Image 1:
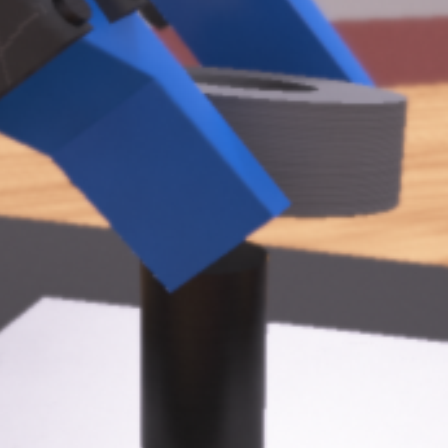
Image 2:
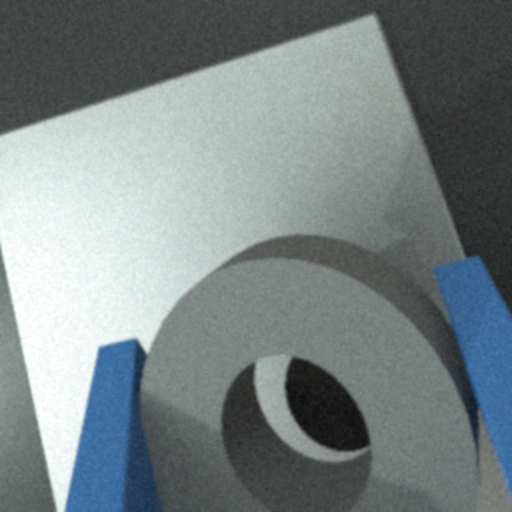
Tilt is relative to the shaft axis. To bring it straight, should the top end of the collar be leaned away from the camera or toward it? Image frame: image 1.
Lean it 9 degrees toward the camera.
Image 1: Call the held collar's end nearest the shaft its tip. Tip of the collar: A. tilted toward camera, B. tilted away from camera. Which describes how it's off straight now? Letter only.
A
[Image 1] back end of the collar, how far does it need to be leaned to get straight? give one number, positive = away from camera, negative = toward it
-9°
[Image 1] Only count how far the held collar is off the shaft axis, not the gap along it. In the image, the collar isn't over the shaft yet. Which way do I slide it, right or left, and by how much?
Left, 4.4 mm
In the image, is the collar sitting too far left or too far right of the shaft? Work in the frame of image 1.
Right
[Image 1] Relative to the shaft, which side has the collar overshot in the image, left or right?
Right
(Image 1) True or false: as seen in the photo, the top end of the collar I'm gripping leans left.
False
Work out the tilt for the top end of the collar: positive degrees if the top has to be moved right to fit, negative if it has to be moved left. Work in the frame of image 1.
-3°
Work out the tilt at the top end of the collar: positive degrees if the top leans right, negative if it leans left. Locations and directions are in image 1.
+3°
